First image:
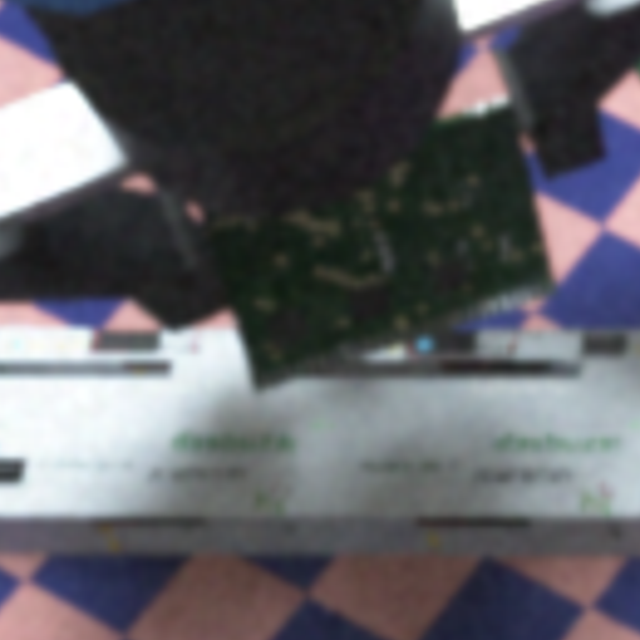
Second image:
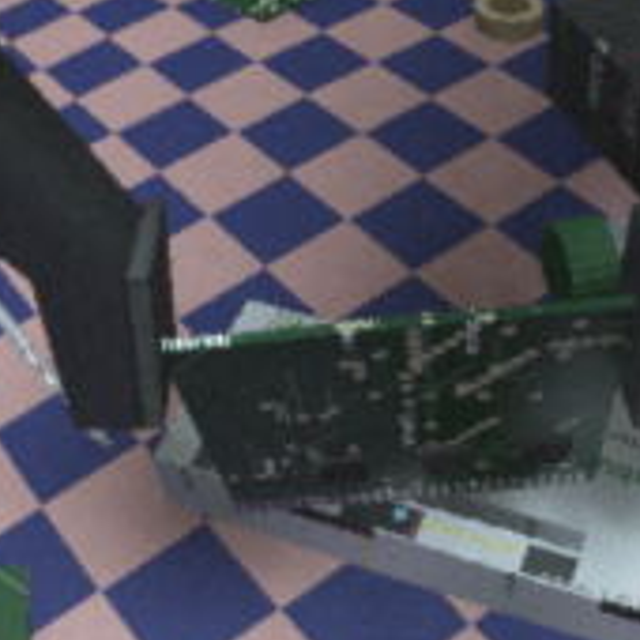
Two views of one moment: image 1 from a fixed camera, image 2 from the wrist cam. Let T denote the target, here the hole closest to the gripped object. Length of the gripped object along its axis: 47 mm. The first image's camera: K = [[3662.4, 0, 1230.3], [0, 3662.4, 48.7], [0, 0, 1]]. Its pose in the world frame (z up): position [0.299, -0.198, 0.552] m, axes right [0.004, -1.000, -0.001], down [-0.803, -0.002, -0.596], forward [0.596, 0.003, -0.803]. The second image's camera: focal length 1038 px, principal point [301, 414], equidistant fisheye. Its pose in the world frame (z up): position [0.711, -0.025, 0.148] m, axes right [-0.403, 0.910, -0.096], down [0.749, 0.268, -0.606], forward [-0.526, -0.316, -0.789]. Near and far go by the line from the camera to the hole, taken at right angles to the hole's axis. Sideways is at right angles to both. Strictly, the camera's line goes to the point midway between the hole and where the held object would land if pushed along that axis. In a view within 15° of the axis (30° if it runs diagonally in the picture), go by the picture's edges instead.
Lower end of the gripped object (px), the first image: [407, 340]
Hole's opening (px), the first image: [420, 369]
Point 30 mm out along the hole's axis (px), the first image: [388, 274]
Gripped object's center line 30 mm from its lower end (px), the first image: [375, 219]
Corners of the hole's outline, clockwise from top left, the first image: [261, 359], [583, 360], [580, 379], [258, 378]
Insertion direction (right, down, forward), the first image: [0.00, 0.60, 0.80]
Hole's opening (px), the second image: [411, 491]
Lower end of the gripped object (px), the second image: [415, 494]
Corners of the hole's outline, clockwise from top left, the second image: [254, 432], [587, 533], [580, 553], [244, 450]
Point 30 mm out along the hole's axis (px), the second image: [408, 365]
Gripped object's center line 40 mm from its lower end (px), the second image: [400, 355]
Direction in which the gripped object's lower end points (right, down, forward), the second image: [0.14, 0.46, 0.87]
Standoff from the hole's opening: 5 mm
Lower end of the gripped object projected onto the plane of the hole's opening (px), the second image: [415, 510]
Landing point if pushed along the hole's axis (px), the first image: [412, 354]

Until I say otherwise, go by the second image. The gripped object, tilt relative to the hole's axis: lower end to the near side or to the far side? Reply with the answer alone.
Far side

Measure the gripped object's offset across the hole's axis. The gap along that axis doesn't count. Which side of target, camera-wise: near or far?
Near.

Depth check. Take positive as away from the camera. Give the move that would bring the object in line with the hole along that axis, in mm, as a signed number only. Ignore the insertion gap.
+3

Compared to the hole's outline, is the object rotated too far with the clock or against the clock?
against

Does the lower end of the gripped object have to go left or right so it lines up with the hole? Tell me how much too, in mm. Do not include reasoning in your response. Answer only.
Left, 1 mm

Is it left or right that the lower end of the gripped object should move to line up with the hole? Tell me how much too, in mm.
Left, 1 mm
